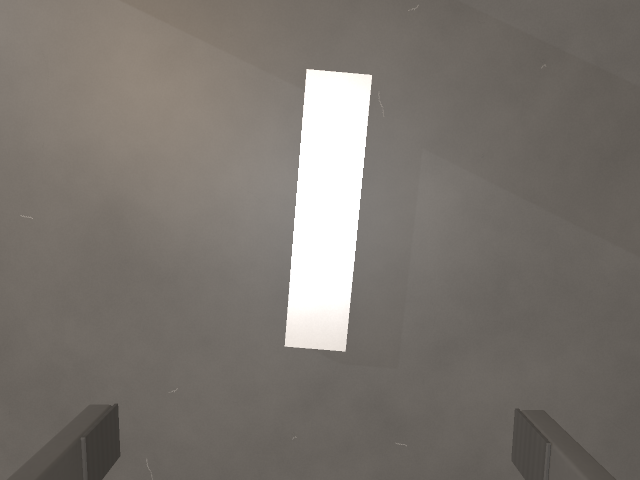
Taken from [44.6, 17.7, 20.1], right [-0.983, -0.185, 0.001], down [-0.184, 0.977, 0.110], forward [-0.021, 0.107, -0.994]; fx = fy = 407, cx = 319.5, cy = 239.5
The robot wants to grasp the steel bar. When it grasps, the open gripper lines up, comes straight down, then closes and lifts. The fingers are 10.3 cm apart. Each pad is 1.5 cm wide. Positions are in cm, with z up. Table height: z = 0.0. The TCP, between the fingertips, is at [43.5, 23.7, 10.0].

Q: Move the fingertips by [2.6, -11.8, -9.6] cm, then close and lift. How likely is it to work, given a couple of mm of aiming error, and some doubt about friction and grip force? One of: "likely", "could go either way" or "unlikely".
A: could go either way

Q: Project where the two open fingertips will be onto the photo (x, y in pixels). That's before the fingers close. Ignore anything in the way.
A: [198, 66] and [420, 69]

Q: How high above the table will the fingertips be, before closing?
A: 0.4 cm
